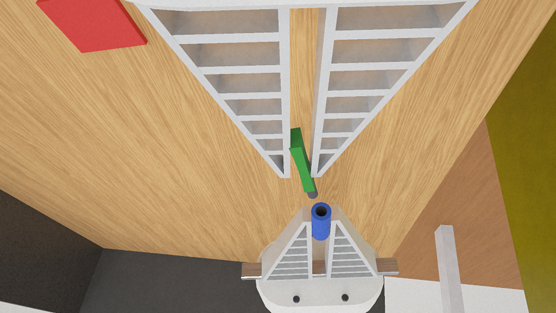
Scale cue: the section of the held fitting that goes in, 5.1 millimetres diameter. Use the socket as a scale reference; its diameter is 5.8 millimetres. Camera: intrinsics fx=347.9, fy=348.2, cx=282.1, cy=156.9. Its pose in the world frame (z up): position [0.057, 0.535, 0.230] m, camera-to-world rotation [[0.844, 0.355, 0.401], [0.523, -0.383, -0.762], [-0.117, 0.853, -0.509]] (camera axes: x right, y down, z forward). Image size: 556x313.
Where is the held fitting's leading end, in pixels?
(312, 194)
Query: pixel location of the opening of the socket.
(321, 211)
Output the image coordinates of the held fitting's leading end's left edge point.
(307, 194)
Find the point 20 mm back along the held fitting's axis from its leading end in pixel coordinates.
(305, 170)
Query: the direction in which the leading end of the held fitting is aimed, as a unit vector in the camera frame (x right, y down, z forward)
[0.23, 0.60, 0.77]
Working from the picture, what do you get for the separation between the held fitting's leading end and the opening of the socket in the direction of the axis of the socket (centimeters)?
1.0
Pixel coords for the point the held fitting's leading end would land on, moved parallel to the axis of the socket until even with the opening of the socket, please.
(312, 204)
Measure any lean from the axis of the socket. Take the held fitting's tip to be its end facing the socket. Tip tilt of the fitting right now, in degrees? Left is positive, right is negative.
-9°
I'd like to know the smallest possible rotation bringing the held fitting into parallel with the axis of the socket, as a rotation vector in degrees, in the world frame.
[1, 0, -10]
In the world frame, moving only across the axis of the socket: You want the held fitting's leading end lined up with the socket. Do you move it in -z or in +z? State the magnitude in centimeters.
0.3 cm +z
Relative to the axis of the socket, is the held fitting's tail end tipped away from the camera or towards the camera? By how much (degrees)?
2 deg away
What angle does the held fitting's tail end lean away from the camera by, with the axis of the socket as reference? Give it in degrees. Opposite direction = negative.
2
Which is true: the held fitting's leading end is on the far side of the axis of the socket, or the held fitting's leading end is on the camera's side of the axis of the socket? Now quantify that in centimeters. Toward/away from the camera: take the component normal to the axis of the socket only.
0.3 cm to the far side
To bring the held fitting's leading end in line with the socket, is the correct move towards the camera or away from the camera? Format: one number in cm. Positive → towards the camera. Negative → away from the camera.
0.3
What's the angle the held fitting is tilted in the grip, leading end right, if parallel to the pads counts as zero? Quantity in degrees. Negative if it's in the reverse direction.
12
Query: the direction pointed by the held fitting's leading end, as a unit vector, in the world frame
[0.72, -0.69, 0.09]
